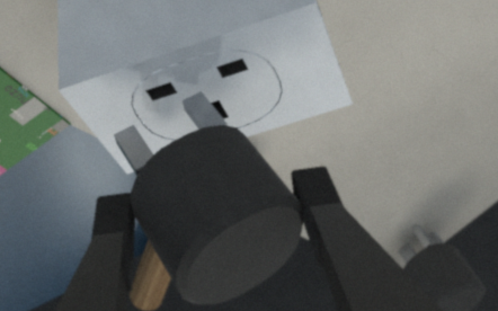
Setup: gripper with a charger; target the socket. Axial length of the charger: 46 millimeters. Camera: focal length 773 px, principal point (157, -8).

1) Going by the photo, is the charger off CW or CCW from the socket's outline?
It's off 15° CW.
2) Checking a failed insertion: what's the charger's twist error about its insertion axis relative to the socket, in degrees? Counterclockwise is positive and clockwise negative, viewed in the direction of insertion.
-15°
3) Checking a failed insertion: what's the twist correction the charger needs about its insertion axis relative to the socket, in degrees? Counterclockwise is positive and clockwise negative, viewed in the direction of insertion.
15°
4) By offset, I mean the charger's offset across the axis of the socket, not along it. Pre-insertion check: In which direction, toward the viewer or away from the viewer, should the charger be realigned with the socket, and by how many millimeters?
Toward the viewer, 4.4 mm
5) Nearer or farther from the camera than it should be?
farther
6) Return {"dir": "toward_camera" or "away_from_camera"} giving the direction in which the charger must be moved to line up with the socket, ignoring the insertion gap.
{"dir": "toward_camera"}
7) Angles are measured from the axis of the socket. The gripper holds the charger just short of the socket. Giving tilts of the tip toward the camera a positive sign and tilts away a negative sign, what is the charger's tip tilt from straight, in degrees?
-6°
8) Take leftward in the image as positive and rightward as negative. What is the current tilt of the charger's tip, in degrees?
22°
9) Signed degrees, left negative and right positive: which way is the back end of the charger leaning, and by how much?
+22°
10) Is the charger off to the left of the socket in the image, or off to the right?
It's off to the left.
